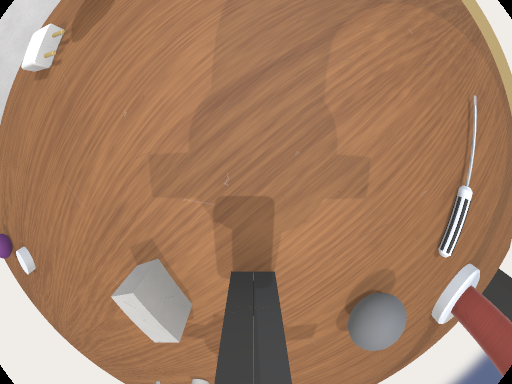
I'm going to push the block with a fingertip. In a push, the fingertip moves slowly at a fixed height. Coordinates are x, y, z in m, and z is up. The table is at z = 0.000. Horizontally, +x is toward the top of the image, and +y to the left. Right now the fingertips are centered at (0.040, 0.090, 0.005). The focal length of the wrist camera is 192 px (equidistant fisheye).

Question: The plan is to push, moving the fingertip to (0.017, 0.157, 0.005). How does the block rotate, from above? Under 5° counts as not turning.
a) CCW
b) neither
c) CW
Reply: c
